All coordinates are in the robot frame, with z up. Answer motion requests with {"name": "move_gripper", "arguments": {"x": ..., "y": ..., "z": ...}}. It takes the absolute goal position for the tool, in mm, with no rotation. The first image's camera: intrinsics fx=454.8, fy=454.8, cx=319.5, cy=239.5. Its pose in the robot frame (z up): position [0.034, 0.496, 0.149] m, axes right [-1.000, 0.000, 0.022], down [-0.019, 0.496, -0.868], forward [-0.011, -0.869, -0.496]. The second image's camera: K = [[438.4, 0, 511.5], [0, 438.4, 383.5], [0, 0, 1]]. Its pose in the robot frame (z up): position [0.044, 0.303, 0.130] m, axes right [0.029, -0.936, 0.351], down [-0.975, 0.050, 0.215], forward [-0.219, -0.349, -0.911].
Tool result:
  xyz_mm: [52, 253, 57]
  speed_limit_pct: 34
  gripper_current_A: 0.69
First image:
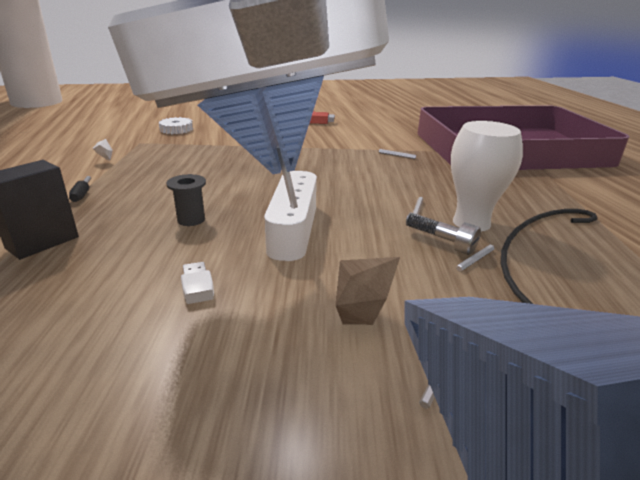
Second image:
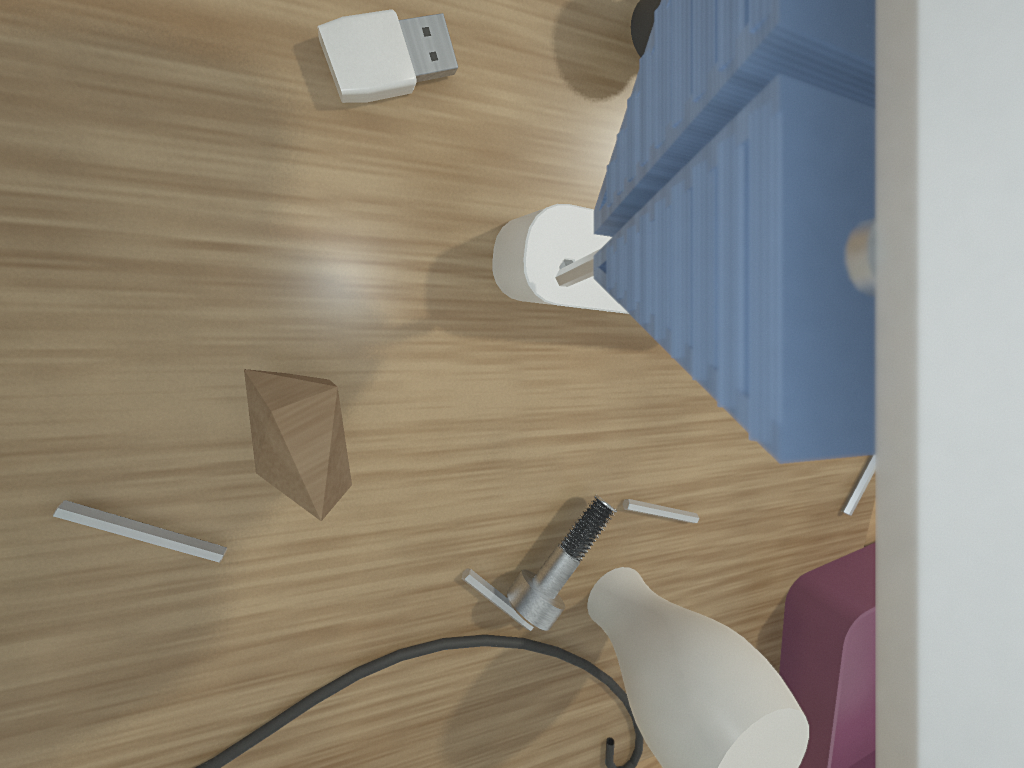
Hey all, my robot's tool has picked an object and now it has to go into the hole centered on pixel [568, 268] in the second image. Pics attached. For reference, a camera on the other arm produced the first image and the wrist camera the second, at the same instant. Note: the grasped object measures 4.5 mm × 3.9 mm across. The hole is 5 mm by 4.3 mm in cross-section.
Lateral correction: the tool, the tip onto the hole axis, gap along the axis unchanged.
{"name": "move_gripper", "arguments": {"x": 55, "y": 248, "z": 57}}
